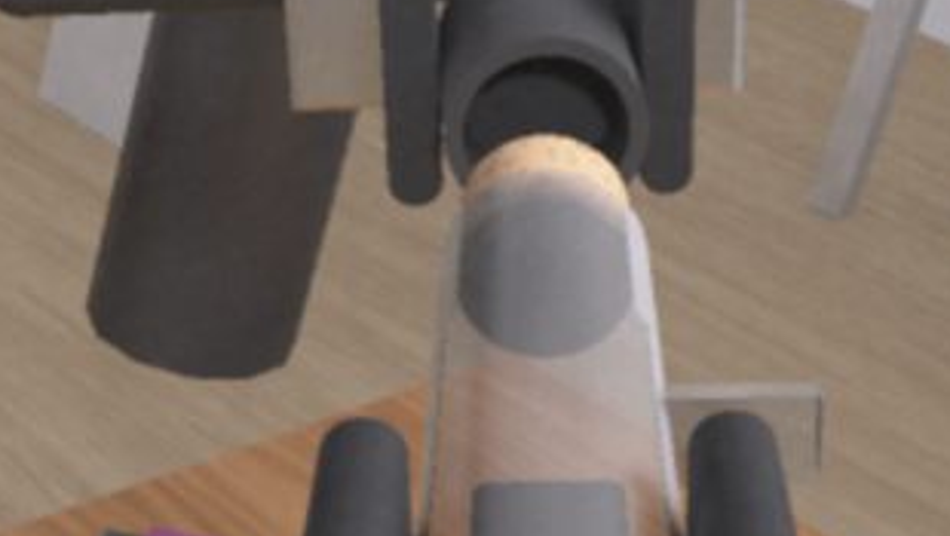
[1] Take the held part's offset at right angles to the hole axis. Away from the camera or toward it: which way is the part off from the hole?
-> away
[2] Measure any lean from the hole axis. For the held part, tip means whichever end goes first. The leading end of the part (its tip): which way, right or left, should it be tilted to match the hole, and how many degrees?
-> Left, 4°
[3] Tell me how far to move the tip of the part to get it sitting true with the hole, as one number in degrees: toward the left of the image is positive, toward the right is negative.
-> 4°
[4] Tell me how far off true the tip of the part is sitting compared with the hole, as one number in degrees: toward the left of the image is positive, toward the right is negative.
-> -4°
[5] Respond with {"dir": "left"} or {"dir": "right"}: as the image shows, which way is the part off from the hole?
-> {"dir": "left"}
